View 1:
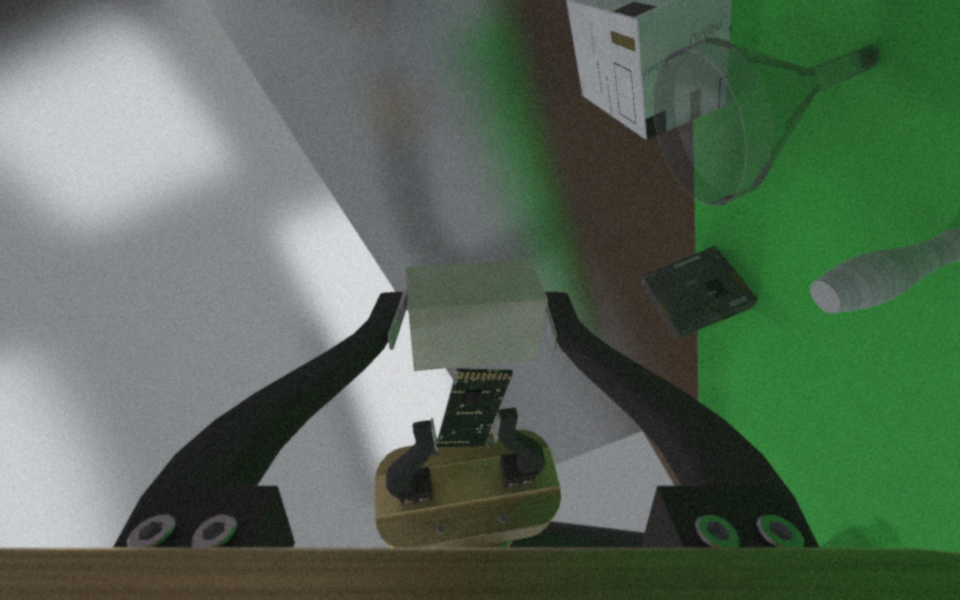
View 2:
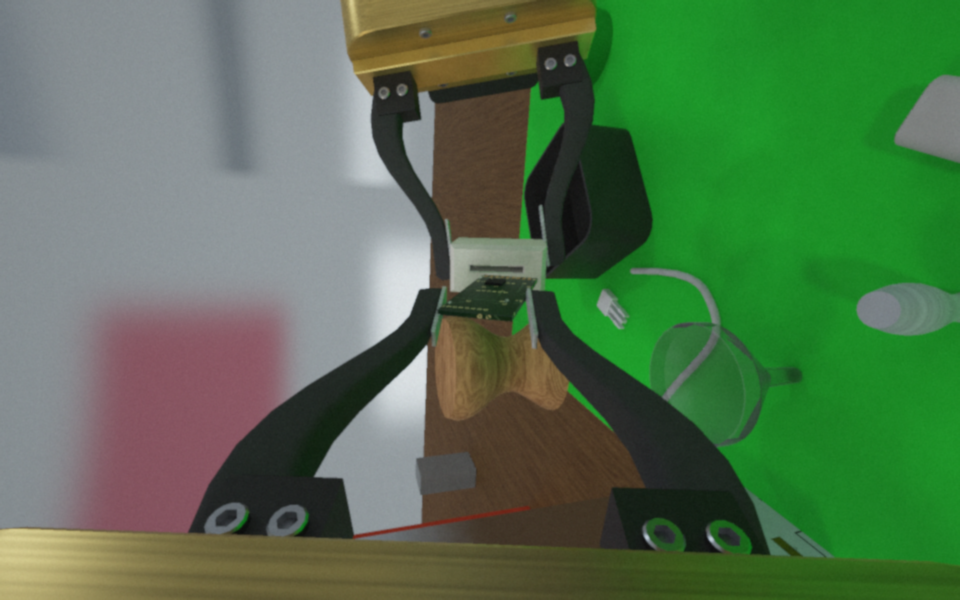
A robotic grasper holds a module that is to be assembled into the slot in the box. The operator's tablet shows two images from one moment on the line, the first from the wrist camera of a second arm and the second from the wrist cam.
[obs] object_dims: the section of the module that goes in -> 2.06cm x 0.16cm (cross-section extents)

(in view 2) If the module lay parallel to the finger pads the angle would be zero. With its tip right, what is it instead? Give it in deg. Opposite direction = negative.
13
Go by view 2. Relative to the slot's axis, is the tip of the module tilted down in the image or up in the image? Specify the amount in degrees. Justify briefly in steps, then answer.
Tip at [509, 278]
30 mm back along its center line: [490, 298]
If it were straight, that would be at [507, 297]
The difference has a component of 1.6 px down in the image
At about 3.18 px/mm, that's 1.6 / 3.18 = 0.5 mm
Its back end leans asin(0.5 / 30) = 1° that way, so its tip points up in the image
Answer: up, 1°
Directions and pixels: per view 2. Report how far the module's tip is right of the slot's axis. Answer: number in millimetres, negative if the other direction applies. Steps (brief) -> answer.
Tip at [509, 278], slot at [496, 269]
Gap along the axis ≈ 13.2 mm
Pushed straight in, it lands at [510, 271]
Its miss has a component of 13.9 px right
Scale that way ≈ 2.49 px/mm
Offset = 13.9 / 2.49 = 5.6 mm
Answer: 5.6
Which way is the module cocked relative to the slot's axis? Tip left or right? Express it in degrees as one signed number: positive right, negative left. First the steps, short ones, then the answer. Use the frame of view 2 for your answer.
Tip at [509, 278]
30 mm back along its center line: [490, 298]
If it were straight, that would be at [507, 297]
The difference has a component of 17.4 px left
At about 3.28 px/mm, that's 17.4 / 3.28 = 5.3 mm
Its back end leans asin(5.3 / 30) = 10° that way, so its tip points right
Answer: 10
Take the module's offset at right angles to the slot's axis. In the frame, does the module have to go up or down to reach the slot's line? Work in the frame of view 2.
It has to go up in the frame.
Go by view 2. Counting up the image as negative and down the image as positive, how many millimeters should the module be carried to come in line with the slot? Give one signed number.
-1.0 mm
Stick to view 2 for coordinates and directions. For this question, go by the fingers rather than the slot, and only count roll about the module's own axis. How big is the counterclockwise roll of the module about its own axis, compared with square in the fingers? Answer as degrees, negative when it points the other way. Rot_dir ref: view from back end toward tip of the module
0
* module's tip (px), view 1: [485, 370]
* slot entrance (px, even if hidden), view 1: [470, 347]
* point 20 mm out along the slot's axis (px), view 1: [469, 386]
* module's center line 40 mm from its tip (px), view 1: [463, 434]
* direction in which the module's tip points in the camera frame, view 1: [0.21, -0.76, -0.62]
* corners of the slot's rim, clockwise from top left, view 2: [470, 265], [523, 266], [523, 272], [470, 271]
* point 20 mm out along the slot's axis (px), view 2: [493, 278]
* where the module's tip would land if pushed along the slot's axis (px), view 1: [487, 344]
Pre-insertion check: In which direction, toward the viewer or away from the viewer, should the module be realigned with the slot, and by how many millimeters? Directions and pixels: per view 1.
Toward the viewer, 2.0 mm
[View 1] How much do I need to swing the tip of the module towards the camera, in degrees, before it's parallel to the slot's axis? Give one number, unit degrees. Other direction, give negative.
1
